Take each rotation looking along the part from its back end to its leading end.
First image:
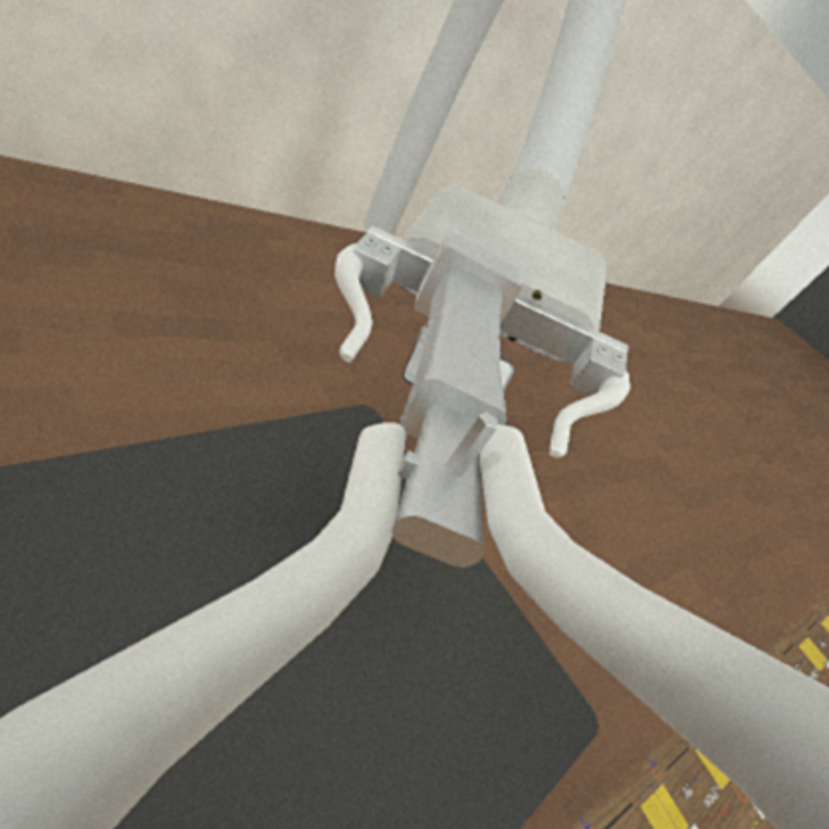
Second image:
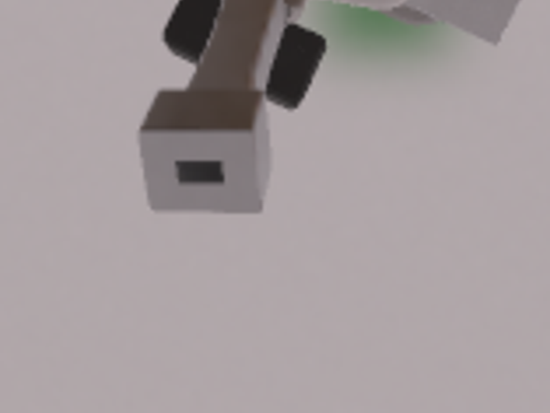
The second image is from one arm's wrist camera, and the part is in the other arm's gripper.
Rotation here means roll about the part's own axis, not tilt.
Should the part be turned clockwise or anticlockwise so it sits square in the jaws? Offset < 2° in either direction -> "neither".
Anticlockwise
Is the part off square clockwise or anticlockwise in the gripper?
Clockwise
